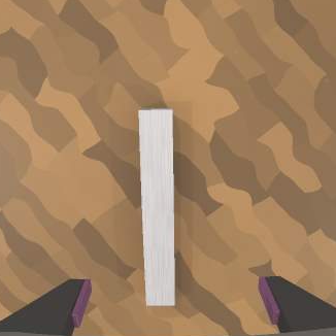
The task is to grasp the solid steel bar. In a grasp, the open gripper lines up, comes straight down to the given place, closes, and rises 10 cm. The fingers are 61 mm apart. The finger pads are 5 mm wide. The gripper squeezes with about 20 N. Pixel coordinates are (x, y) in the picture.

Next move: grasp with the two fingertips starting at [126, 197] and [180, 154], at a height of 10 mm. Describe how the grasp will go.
It swings in the fingers, since they grip too far from its center of mass.
